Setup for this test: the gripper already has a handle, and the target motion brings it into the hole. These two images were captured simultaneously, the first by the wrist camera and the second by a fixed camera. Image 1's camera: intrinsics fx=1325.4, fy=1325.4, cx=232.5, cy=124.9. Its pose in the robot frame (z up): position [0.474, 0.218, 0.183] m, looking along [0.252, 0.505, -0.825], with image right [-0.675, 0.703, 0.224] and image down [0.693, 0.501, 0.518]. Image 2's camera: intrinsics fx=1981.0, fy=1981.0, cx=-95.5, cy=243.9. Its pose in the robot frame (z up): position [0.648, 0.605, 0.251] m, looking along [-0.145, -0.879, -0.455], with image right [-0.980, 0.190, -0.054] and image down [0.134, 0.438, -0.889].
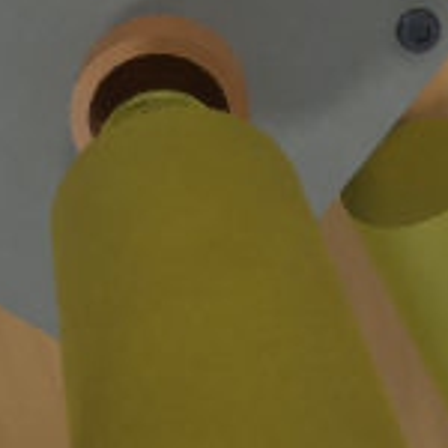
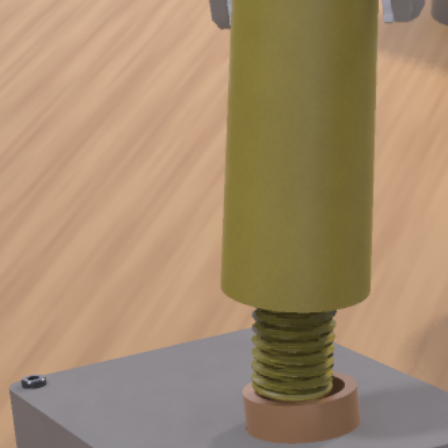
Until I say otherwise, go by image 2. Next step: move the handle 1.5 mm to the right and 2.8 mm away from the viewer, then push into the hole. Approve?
No. Swing the handle's rear end 7° to the left and 4° away from the viewer, pivoting on its tip. Then make that move, and slide it straight in.
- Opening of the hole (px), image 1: [159, 119]
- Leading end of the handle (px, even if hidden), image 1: [159, 147]
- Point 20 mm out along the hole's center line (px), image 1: [152, 192]
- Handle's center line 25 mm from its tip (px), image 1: [184, 245]
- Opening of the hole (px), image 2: [299, 387]
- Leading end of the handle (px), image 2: [291, 387]
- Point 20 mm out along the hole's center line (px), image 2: [289, 288]
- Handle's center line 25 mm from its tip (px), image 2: [295, 264]
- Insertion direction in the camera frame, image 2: [0.14, 0.97, 0.22]
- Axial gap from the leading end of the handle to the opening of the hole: 1.1 mm
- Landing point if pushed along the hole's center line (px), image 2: [292, 392]
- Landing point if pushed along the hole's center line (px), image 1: [160, 143]
